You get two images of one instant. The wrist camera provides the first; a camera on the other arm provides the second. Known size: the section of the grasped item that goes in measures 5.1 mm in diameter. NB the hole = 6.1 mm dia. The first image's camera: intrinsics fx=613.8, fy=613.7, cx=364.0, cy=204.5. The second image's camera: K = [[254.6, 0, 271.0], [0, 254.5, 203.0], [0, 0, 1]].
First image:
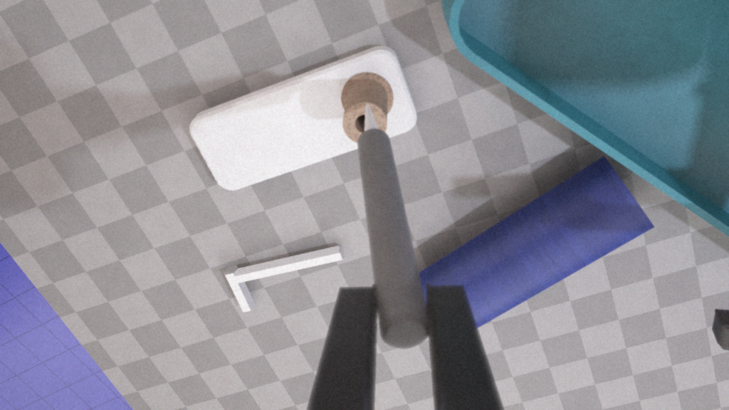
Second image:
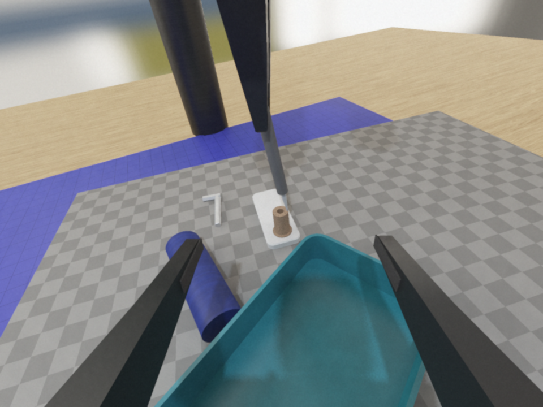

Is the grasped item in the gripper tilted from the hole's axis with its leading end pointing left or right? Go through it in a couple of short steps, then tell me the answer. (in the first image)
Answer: Leading end at x=367, y=106
50 mm back along its center line: x=383, y=199
If it were straight, that would be at x=360, y=182
The difference has a component of 25.0 px right
At about 4.37 px/mm, that's 25.0 / 4.37 = 5.7 mm
Its tail end leans asin(5.7 / 50) = 7° that way, so its leading end points left
Answer: Left
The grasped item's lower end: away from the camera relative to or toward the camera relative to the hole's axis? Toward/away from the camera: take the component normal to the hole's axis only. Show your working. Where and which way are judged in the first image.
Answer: The first image: leading end at x=367, y=106, hole at x=364, y=123
The second image: leading end at x=287, y=210, hole at x=280, y=211
Let g be the gap along the axis, d the offset away from the first image's camera, and s the offset to the right in the first image
s ≈ 0.3 mm
In the first image it looks -5.2 mm out along the axis: 0.37 g + 0.93 d = -5.2
In the second image it looks -0.2 mm out along the axis: 0.74 g + 0.17 d - 0.65 s = -0.2
Solving: g = 1.4 mm, d = -6.2 mm
Answer: Toward
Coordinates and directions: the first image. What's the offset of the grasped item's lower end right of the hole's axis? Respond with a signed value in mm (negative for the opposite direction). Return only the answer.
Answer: 0.3
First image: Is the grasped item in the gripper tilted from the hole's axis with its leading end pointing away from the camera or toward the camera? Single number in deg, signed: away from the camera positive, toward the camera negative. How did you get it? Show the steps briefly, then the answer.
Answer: Leading end at x=367, y=106
50 mm back along its center line: x=383, y=199
If it were straight, that would be at x=360, y=182
The difference has a component of 16.2 px away from the camera
At about 3.87 px/mm, that's 16.2 / 3.87 = 4.2 mm
Its tail end leans asin(4.2 / 50) = 5° that way, so its leading end points toward the camera
Answer: -5
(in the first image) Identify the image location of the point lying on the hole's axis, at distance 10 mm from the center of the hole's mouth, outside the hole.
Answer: x=363, y=136
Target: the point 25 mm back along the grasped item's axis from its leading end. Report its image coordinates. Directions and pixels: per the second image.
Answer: x=282, y=189
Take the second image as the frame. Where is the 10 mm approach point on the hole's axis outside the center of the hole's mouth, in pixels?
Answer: x=279, y=202
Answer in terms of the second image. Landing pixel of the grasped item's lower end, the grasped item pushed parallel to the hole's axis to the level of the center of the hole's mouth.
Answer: x=287, y=211
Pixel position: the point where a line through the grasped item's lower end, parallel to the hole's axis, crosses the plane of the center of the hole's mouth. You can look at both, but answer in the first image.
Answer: x=367, y=104
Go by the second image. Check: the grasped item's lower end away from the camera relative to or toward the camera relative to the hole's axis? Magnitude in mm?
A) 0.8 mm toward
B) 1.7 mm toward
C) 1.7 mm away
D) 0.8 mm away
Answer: B
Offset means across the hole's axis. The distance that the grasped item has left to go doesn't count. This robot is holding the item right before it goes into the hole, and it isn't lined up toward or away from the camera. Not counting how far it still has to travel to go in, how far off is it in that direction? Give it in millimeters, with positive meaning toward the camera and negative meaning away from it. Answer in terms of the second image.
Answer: +1.7 mm
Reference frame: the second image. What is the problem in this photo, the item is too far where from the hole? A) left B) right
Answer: B
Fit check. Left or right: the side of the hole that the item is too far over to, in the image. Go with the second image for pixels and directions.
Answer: Right
